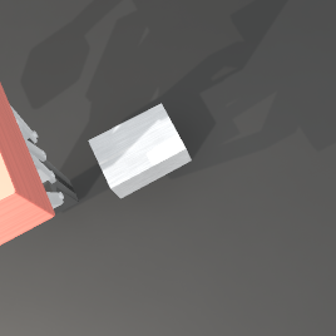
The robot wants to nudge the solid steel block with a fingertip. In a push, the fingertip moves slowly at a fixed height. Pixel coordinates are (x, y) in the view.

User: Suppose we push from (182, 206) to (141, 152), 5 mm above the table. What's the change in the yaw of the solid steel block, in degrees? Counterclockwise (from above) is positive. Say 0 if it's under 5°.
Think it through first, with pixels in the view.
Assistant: In the view, it goes mostly up.
The center of mass is at (141, 150). Projected to the push's height, it's at (143, 154).
The push's line passes through the center of mass.
Pushing up, through the center of mass, slides it with almost no turn.
Answer: 0
